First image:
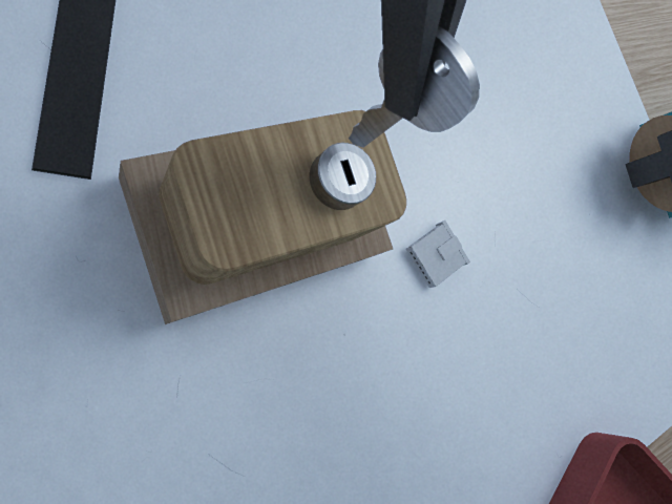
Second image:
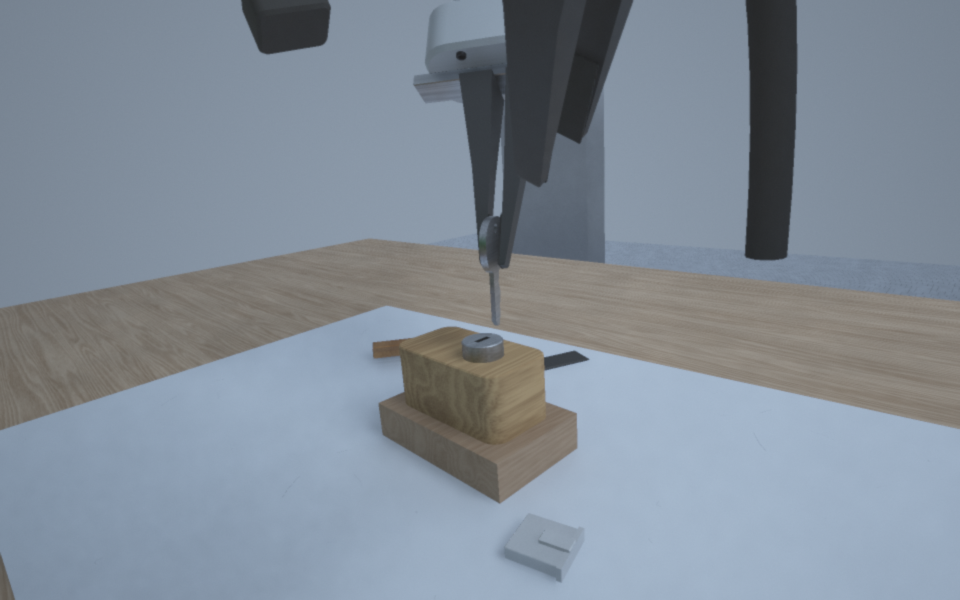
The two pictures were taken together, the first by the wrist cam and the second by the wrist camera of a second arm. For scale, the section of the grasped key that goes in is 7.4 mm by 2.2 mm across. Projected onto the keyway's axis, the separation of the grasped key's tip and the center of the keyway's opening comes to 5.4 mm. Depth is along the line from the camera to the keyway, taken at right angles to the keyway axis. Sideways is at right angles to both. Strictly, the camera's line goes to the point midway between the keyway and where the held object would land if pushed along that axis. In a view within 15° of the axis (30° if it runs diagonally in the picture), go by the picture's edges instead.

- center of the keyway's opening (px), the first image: (348, 172)
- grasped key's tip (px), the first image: (353, 139)
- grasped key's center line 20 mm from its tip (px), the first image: (387, 111)
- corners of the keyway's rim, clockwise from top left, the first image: (339, 160), (348, 159), (356, 184), (348, 186)
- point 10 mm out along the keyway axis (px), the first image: (363, 161)
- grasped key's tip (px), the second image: (497, 324)
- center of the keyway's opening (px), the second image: (482, 339)
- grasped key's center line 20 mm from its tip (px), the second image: (494, 282)
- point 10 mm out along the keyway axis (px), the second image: (480, 318)
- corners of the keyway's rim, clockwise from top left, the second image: (473, 341), (486, 336), (490, 337), (478, 342)
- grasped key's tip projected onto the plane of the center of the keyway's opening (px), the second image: (497, 335)
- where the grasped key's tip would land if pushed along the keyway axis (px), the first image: (345, 145)
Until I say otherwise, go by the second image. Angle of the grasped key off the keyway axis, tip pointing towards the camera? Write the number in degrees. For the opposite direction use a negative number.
-1.0
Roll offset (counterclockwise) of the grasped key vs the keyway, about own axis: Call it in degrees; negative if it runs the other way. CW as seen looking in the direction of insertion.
23.7
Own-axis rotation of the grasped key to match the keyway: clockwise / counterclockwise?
clockwise
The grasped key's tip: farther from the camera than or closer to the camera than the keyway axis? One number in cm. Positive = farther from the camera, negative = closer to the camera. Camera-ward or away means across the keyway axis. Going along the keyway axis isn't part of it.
0.42
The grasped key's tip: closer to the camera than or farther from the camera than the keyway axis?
farther
